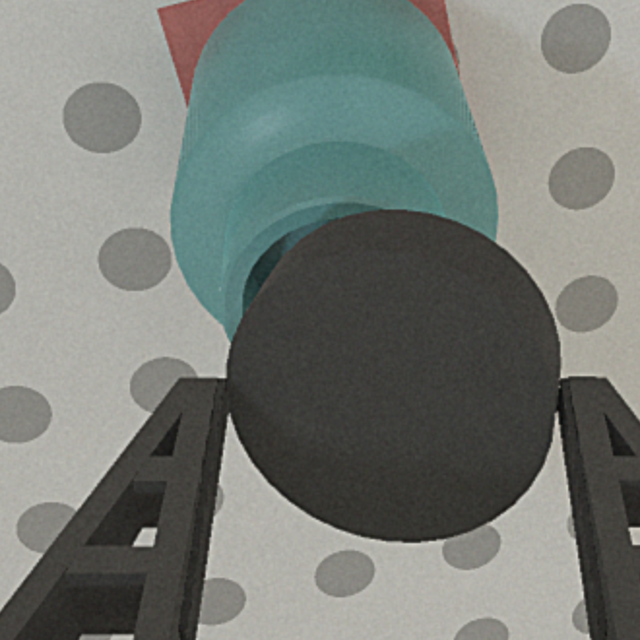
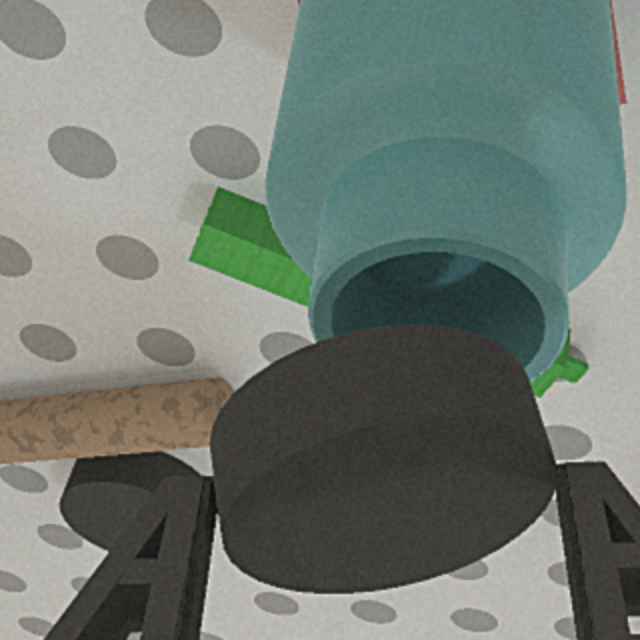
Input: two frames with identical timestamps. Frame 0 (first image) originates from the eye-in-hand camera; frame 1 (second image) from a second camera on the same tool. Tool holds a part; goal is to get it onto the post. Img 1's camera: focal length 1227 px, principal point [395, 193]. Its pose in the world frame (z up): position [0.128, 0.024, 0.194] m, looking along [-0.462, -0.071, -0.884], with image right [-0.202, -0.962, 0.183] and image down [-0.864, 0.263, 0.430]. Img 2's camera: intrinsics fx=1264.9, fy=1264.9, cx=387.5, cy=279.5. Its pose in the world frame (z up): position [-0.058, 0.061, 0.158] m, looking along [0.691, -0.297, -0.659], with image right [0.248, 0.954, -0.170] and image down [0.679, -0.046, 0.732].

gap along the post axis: 12.8 mm
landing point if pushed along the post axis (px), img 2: [380, 335]
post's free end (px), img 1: [342, 306]

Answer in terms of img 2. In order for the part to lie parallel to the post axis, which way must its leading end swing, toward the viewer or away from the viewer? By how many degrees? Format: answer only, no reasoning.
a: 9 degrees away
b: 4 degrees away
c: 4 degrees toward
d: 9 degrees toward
b

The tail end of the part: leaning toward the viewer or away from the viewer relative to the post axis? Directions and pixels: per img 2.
away

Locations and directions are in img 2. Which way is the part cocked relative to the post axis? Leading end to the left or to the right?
left

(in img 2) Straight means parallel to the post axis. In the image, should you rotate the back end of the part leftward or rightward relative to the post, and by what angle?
Leftward, 15°
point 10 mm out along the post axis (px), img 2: [433, 396]
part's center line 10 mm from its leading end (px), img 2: [390, 503]
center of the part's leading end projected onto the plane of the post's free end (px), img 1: [395, 293]
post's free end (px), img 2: [437, 327]

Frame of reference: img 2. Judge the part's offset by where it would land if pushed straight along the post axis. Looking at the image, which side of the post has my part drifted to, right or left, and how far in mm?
Left, 6.5 mm

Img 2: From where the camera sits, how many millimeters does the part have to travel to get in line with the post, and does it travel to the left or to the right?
6.5 mm, to the right
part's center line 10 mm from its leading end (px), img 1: [388, 397]

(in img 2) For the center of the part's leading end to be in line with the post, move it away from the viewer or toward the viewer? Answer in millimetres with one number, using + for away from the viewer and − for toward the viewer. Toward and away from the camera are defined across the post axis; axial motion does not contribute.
-2.1
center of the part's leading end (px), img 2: [372, 423]
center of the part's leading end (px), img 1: [404, 352]
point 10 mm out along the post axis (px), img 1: [345, 352]

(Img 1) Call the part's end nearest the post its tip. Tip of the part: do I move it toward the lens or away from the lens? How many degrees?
Toward the lens, 7°

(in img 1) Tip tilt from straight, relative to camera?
7° away from the camera.
